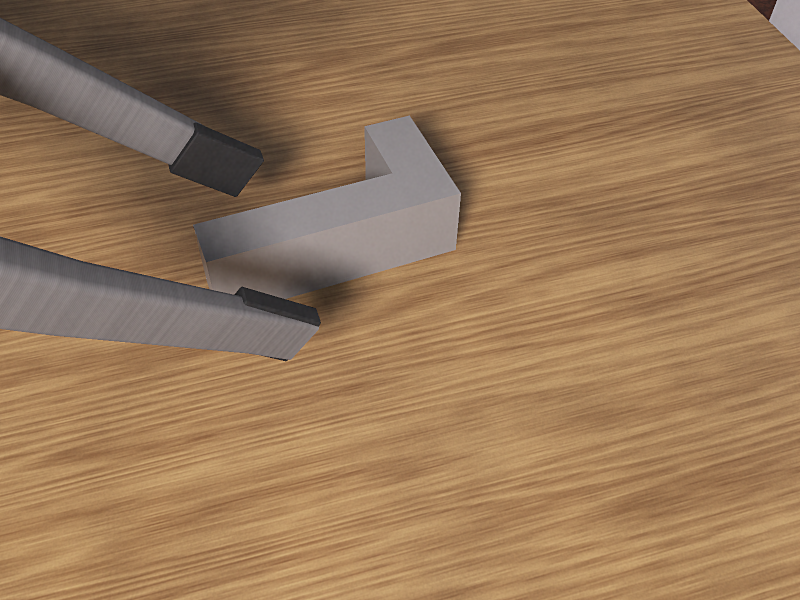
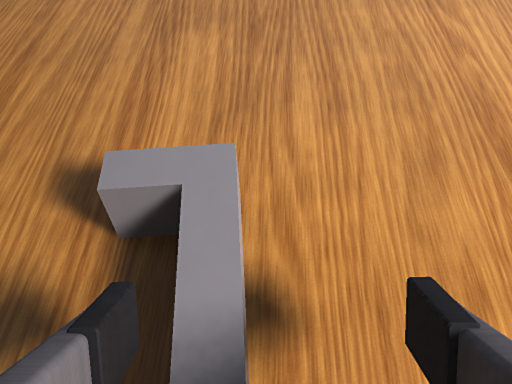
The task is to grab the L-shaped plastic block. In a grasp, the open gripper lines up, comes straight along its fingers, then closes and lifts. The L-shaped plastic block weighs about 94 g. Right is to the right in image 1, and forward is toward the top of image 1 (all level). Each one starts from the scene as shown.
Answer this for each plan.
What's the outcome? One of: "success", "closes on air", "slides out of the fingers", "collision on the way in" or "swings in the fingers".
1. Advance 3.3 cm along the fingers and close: success
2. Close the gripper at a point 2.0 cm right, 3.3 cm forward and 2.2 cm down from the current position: success
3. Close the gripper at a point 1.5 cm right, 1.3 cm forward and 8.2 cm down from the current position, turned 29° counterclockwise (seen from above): collision on the way in
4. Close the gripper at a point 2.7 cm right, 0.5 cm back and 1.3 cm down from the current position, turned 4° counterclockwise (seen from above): collision on the way in
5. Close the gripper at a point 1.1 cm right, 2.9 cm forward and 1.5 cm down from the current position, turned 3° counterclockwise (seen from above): success
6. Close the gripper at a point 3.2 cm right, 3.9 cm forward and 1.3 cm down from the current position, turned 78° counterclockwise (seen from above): collision on the way in
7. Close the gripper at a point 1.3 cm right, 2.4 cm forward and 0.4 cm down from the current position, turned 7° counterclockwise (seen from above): success
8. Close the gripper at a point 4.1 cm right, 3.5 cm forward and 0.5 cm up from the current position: closes on air
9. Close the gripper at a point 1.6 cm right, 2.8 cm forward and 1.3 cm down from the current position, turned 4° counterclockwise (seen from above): success
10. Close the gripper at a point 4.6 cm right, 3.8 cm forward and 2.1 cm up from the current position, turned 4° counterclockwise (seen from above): closes on air
